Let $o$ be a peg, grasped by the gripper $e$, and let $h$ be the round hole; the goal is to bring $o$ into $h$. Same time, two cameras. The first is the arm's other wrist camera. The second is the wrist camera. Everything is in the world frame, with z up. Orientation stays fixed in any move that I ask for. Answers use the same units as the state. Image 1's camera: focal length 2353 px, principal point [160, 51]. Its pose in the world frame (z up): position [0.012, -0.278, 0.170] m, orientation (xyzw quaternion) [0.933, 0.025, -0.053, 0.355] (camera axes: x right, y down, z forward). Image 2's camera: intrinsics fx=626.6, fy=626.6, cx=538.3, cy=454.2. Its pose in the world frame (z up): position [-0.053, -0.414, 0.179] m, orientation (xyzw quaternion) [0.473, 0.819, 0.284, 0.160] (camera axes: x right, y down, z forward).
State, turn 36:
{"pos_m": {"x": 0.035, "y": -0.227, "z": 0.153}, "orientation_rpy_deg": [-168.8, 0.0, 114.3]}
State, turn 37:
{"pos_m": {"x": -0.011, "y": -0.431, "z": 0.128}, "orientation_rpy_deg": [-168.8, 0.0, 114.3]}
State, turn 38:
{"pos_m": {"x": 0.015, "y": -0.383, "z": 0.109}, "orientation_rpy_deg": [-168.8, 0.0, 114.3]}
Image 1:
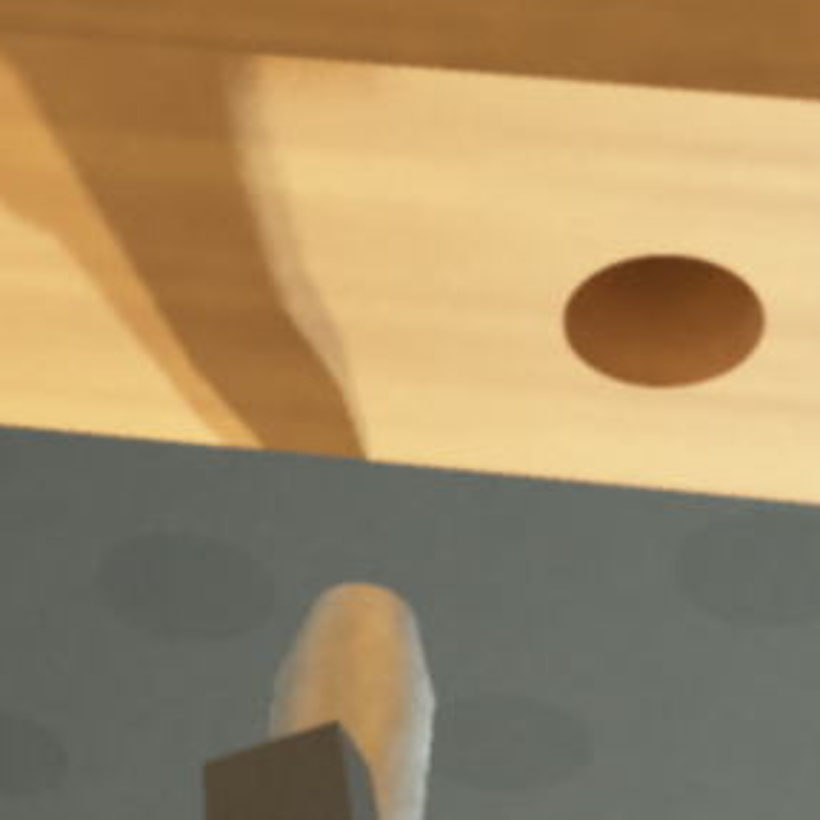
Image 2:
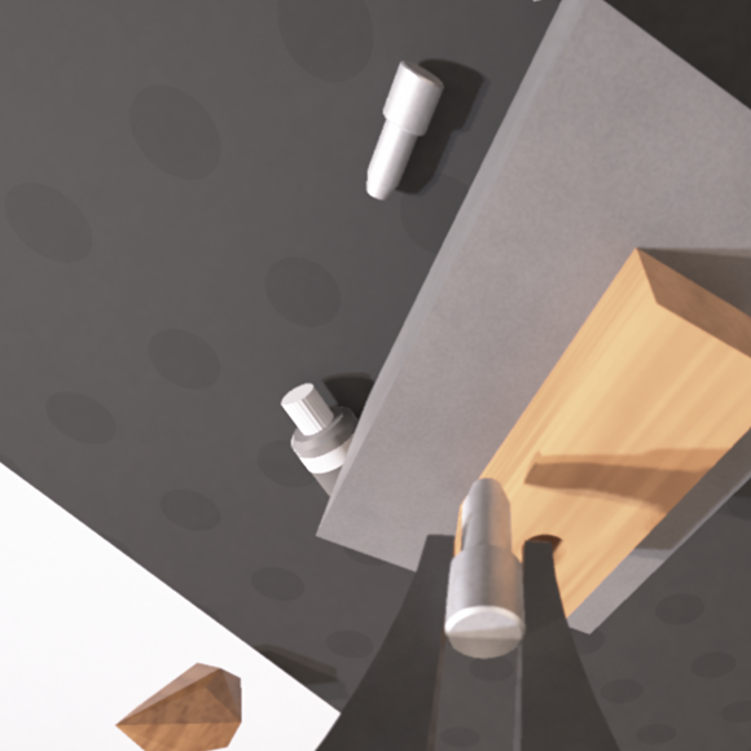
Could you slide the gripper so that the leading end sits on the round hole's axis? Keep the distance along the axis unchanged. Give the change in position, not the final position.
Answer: {"x": 0.013, "y": 0.020, "z": 0.000}

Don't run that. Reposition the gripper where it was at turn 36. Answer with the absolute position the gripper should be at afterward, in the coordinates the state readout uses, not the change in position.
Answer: {"x": 0.035, "y": -0.227, "z": 0.153}

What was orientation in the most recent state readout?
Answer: [-168.8, 0.0, 114.3]
